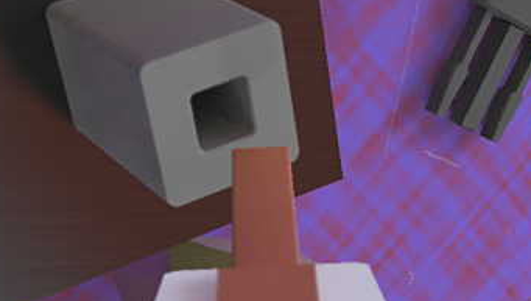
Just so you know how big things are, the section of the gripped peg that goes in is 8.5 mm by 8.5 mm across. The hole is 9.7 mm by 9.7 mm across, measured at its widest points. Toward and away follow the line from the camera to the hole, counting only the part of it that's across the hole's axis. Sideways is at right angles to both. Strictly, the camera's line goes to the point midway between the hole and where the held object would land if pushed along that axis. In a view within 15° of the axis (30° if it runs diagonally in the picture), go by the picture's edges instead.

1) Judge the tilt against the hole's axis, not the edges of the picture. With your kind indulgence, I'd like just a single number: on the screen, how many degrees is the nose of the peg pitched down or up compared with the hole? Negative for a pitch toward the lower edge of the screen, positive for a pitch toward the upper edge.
+20°
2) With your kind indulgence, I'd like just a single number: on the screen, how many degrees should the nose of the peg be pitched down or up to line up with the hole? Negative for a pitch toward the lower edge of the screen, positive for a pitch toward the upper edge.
-20°
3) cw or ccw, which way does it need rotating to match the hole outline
ccw
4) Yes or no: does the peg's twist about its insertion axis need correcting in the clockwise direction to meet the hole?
No
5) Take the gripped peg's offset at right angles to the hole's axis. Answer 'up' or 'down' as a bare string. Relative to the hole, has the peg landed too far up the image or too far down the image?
down
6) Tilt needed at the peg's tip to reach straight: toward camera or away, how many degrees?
Toward, 19°
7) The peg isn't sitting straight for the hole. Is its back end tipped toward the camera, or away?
Toward
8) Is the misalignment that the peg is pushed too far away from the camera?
Yes
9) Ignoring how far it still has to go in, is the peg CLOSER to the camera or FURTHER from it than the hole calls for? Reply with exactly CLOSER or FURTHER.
FURTHER
